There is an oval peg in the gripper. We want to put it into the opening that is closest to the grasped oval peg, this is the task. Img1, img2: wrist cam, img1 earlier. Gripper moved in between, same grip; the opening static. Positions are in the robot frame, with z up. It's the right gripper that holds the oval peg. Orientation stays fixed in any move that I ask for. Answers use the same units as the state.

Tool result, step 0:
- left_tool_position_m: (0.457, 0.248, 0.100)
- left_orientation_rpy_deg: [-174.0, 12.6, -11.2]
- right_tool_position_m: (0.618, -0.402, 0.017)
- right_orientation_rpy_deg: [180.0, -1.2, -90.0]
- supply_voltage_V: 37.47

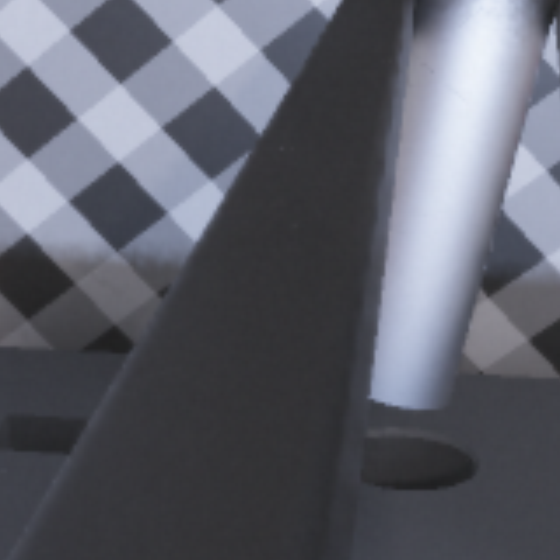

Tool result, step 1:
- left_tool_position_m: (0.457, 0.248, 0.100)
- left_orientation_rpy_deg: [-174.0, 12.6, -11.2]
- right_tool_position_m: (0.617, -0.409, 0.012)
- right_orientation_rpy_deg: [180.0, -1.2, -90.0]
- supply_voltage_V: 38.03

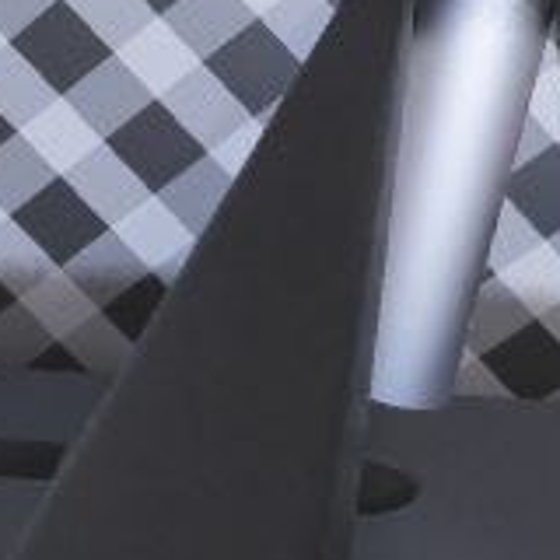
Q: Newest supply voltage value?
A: 38.03 V
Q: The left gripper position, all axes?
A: (0.457, 0.248, 0.100)
